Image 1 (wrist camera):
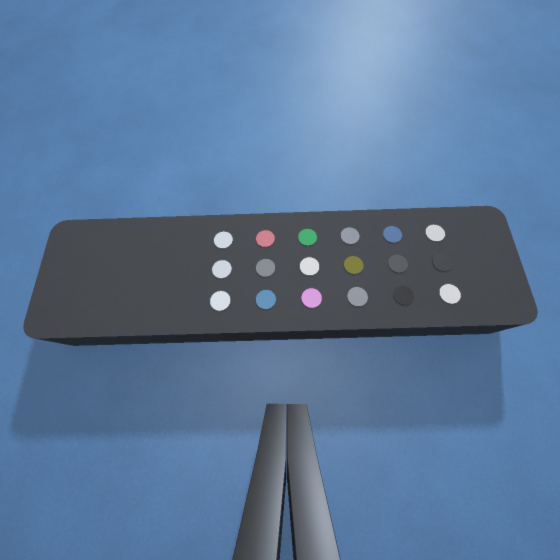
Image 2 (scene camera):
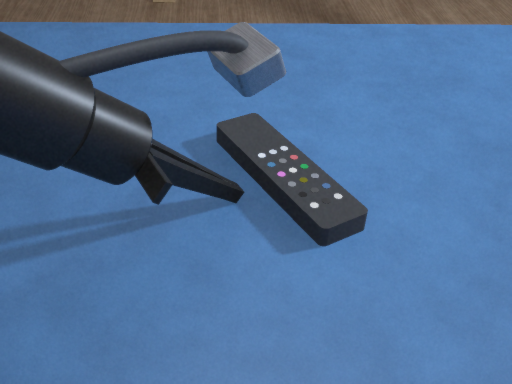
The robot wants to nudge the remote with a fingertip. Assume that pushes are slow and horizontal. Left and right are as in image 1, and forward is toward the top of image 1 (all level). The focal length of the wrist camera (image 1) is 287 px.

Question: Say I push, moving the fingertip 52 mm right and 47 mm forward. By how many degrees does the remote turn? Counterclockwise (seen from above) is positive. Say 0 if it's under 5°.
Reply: 13
